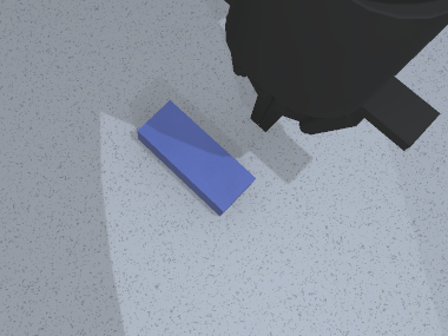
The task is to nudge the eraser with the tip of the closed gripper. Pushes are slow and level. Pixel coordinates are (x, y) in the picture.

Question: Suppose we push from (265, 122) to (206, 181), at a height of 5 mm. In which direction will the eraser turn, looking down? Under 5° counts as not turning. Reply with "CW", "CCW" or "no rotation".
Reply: CW
